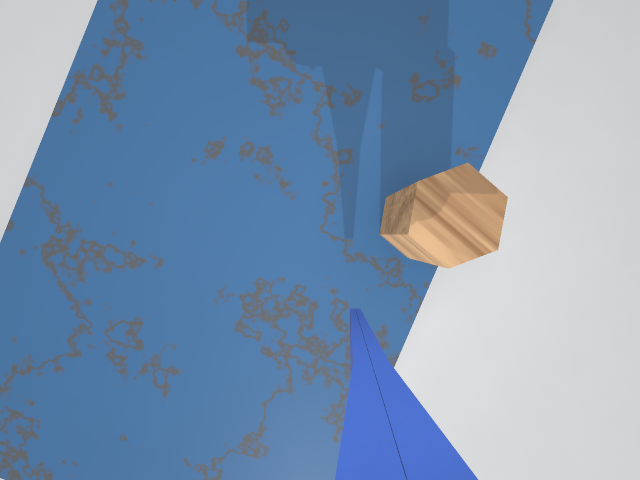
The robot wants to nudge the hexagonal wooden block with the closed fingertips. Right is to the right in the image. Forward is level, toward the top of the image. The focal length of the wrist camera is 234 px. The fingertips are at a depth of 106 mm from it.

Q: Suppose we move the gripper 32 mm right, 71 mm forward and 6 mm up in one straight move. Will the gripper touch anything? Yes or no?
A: Yes

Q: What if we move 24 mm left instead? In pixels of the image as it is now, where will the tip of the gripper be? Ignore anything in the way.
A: [301, 311]

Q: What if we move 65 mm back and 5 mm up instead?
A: [355, 462]

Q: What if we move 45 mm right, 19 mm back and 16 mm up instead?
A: [476, 372]

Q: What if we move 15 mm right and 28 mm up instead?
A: [413, 339]

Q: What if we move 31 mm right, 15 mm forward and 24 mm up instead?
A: [454, 291]

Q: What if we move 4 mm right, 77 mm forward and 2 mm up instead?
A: [364, 137]
